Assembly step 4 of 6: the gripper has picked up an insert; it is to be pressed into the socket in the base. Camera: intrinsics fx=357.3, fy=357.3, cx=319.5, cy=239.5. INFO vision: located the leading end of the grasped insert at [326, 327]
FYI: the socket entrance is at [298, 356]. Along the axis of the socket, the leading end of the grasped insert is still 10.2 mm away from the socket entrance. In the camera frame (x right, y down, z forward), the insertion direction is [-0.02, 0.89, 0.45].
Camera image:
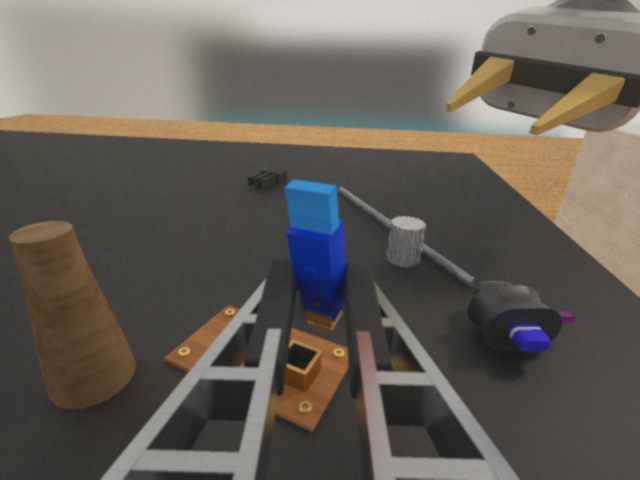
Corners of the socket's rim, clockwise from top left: [293, 342], [318, 351], [304, 371], [279, 360]
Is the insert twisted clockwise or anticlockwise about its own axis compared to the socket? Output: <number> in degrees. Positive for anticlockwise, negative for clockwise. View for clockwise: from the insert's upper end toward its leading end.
0
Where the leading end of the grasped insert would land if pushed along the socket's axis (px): [325, 349]
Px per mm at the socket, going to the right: 2.9
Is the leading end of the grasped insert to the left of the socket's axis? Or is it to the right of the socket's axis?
Right
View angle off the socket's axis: 45°
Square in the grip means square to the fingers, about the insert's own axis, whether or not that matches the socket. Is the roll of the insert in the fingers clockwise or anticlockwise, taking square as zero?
Clockwise
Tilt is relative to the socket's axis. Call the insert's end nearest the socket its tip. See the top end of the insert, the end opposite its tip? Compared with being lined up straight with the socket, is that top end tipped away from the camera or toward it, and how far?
Toward the camera, 8 degrees.
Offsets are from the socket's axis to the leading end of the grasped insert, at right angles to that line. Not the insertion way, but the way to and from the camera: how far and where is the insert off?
3.4 mm too far from the camera
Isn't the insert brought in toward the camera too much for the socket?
No
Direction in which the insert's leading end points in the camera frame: [0.09, 0.82, 0.57]
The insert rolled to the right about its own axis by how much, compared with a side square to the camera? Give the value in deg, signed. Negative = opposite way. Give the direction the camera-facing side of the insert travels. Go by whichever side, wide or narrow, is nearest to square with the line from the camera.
-30
